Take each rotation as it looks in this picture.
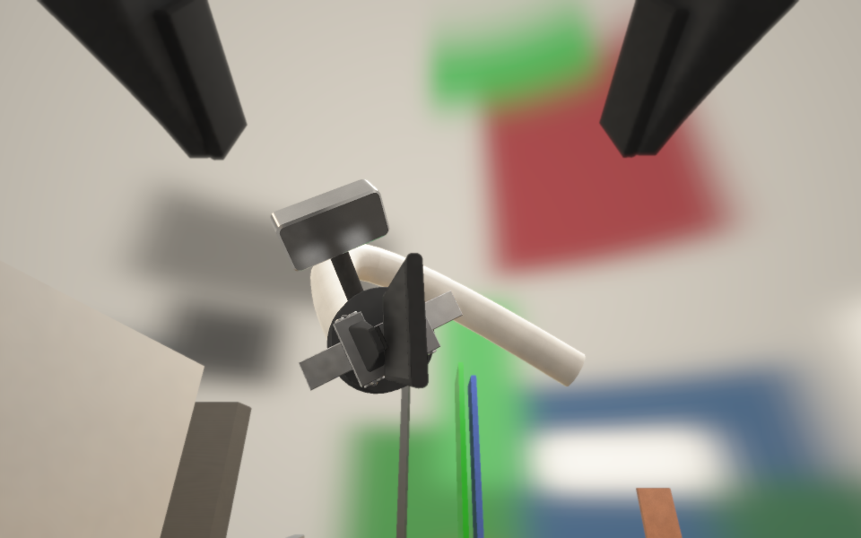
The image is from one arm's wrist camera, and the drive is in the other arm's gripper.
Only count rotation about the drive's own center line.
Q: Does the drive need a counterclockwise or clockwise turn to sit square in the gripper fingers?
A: Counterclockwise
